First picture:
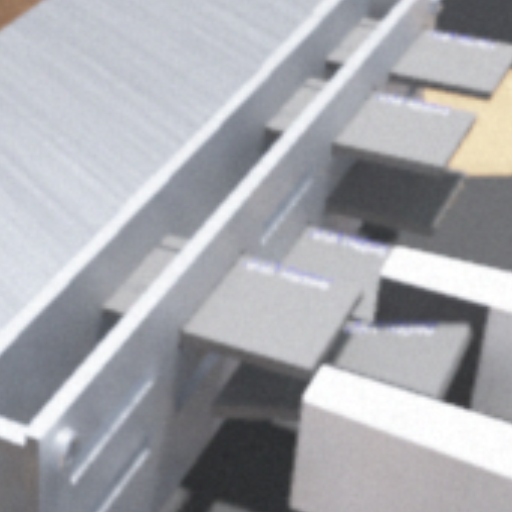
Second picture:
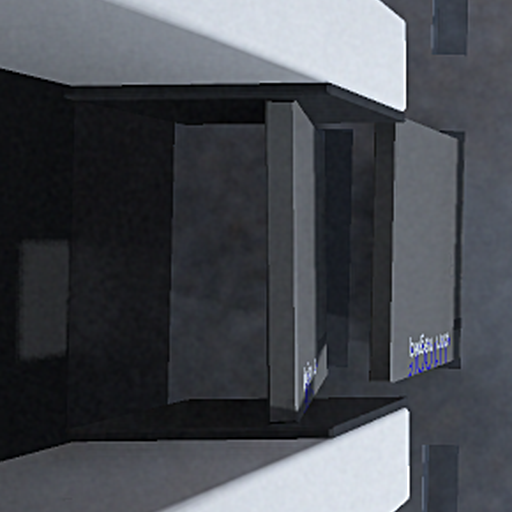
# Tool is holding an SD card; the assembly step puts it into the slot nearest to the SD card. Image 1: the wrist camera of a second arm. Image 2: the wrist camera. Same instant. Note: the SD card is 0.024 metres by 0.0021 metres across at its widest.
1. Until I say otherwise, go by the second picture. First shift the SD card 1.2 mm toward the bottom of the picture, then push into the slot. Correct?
Not yet. That move goes the wrong way. Swing the SD card's back end 18.3 deg further from the camera, pivoting on its leading end. Shift the SD card 1.2 mm toward the top of the picture. Then slide it straight in.
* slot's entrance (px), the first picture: (207, 363)
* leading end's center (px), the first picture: (240, 367)
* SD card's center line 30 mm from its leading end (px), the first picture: (436, 371)
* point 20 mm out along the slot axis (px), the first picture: (334, 402)
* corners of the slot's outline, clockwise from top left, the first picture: (239, 312), (237, 332), (173, 418), (175, 397)
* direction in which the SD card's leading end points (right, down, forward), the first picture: [-0.79, 0.06, 0.61]
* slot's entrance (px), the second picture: (332, 247)
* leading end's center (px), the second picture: (315, 258)
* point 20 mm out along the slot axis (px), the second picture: (242, 246)
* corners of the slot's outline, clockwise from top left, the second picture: (317, 128), (353, 129), (347, 366), (311, 366)
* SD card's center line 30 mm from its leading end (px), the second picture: (284, 261)
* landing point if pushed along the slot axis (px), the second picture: (333, 258)
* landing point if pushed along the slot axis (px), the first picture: (210, 358)
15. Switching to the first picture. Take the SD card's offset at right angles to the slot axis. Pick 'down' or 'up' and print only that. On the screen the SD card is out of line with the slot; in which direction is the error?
up
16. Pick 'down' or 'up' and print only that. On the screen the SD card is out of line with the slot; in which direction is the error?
up
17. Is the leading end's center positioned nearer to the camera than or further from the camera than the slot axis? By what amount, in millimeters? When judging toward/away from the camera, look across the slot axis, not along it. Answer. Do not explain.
further, 0.8 mm
